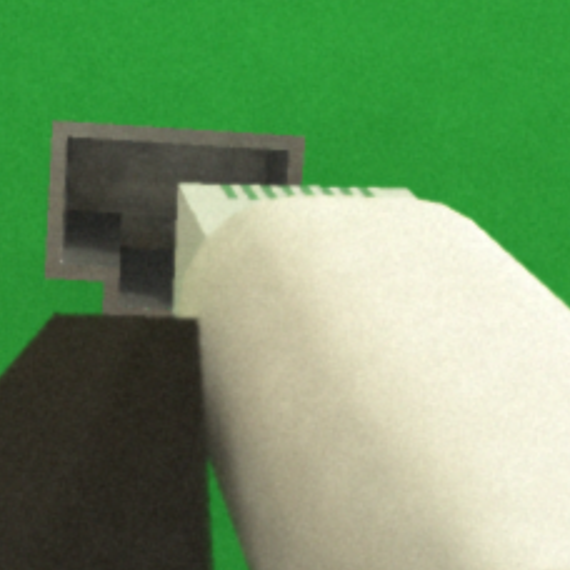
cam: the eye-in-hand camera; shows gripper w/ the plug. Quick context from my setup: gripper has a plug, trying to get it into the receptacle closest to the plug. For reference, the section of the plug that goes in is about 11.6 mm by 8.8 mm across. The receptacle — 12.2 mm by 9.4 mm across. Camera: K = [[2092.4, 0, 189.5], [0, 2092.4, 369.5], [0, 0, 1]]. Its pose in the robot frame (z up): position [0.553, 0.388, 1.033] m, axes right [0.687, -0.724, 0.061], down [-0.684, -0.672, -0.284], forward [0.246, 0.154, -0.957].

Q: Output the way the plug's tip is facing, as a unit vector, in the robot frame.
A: [0.35, 0.42, -0.84]
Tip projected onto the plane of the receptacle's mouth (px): [275, 211]
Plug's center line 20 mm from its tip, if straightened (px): [324, 354]
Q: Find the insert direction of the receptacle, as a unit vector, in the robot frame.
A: [0.41, 0.35, -0.84]
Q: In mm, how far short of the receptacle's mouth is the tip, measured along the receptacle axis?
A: Unclear when looking along the axis: roughly 4 to 17 mm. A side view would help.
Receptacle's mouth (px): [174, 207]
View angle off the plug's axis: 16°
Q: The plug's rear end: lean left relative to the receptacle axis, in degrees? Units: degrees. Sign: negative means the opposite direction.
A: -5
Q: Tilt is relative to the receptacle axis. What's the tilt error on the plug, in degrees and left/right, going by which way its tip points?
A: 5° left
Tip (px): [288, 249]
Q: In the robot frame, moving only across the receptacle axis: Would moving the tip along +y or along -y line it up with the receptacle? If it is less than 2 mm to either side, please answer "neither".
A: +y
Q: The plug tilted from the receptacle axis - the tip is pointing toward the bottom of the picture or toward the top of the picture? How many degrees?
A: 1° up
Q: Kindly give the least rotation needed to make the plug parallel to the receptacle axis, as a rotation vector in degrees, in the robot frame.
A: [-3, -2, -3]
